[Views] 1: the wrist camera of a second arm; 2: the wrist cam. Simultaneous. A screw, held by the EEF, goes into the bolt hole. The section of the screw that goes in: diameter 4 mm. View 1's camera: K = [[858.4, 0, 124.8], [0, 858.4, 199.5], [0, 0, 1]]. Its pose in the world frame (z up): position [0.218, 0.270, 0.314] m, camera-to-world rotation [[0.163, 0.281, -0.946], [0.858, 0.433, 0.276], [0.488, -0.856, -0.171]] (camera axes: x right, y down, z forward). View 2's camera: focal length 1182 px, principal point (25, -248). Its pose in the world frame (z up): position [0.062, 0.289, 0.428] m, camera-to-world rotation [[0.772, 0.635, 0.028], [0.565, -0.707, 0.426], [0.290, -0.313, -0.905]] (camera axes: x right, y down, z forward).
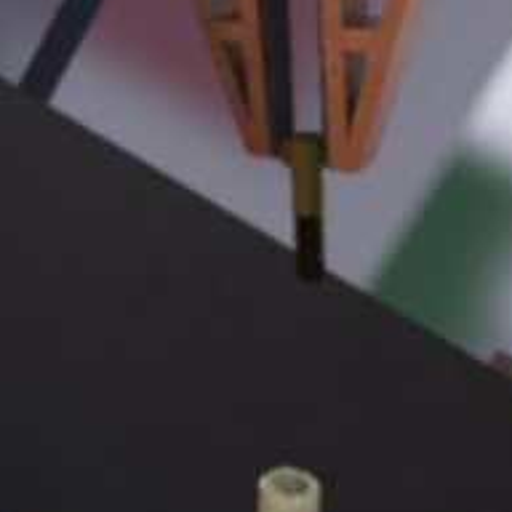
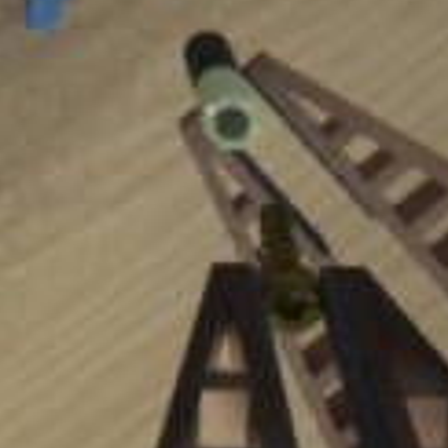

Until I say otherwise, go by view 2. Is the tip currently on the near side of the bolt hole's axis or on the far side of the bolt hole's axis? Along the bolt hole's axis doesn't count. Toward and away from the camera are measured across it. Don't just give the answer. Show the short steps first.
View 2: tip at (275, 217), bolt hole at (232, 123)
View 1: tip at (310, 279), bolt hole at (290, 483)
Let g be the gap along the axis, d the offset away from view 2's camera, and s the offset to the right in view 2
s ≈ 1.0 mm
In view 2 it looks 11.1 mm out along the axis: 0.4 g + 0.92 d - 0.01 s = 11.1
In view 1 it looks 24.9 mm out along the axis: 0.83 g - 0.56 d - 0.09 s = 24.9
Solving: g = 29.6 mm, d = -0.8 mm
=> near side
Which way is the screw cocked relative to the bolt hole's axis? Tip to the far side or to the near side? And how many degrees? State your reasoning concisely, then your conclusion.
If it were straight, the screw would be seen about 28° from end-on
It's seen about 26° from end-on
Its tail end leans 28 - 26 = 2° to the near side, so its tip points to the far side
=> 2 deg to the far side
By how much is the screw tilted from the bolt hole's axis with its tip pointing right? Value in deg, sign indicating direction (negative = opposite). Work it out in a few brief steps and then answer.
Tip at (275, 217)
10 mm back along its center line: (283, 262)
If it were straight, that would be at (291, 263)
The difference has a component of 8.0 px left
At about 9.5 px/mm, that's 8.0 / 9.5 = 0.8 mm
Its tail end leans asin(0.8 / 10) = 5° that way, so its tip points right
=> 5
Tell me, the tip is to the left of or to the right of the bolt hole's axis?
right
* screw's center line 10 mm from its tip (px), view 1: (307, 203)
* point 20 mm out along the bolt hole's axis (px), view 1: (297, 350)
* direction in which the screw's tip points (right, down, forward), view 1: [0.08, 0.97, 0.22]
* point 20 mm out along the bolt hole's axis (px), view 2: (255, 188)
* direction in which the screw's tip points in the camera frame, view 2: [0.13, -0.08, 0.99]
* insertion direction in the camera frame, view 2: [0.03, -0.08, 1.00]
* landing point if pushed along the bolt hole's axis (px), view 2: (237, 116)
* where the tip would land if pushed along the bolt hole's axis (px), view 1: (298, 481)
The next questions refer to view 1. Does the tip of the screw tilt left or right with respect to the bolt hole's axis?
right
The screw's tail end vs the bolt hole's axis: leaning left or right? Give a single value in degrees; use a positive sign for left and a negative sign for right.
4
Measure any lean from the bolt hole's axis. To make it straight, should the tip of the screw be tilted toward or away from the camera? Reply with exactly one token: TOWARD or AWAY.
AWAY
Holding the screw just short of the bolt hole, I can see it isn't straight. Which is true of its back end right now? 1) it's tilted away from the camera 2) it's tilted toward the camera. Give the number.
1
